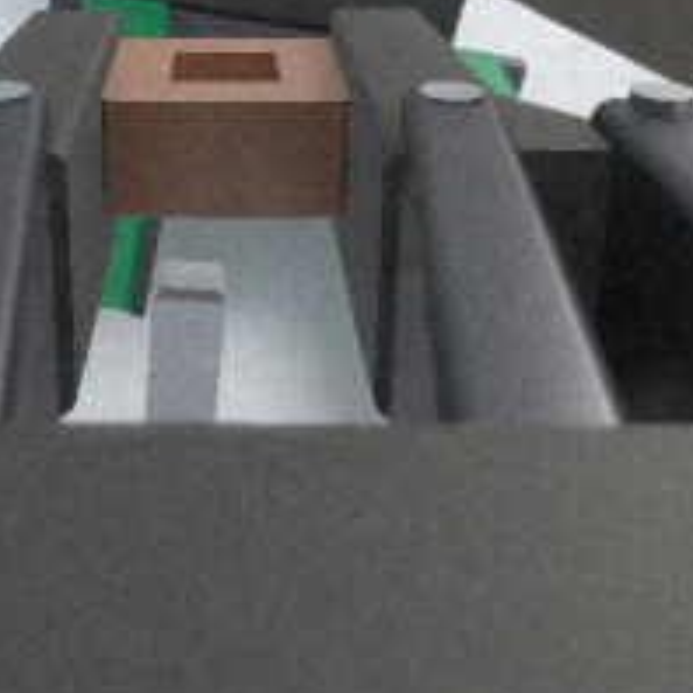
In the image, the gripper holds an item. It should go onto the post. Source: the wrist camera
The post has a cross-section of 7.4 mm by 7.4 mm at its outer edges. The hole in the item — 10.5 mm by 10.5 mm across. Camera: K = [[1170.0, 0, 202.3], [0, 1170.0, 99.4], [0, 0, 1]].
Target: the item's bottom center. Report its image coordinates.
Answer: (224, 175)

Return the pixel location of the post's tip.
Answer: (190, 275)

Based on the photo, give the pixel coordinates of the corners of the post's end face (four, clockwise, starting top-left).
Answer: (164, 260), (218, 264), (218, 290), (162, 287)

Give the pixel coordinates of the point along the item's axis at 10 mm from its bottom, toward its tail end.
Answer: (225, 80)

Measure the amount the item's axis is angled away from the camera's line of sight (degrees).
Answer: 68.7°

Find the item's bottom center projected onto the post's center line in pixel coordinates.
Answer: (198, 176)

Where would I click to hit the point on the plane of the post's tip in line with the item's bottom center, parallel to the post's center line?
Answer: (216, 272)

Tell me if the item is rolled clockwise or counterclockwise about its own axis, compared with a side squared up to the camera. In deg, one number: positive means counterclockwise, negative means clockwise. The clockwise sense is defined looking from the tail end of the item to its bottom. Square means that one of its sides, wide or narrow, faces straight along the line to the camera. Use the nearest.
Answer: 0.1

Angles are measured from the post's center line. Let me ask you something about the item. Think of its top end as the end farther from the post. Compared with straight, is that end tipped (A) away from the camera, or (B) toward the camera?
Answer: A

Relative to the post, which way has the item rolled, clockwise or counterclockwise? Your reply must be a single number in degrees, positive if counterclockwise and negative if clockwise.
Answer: -0.5

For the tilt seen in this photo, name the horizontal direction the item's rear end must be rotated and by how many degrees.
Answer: Right, 4.3°

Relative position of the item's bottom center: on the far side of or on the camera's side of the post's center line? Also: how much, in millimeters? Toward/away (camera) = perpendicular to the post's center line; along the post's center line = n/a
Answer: Far side, 1.0 mm
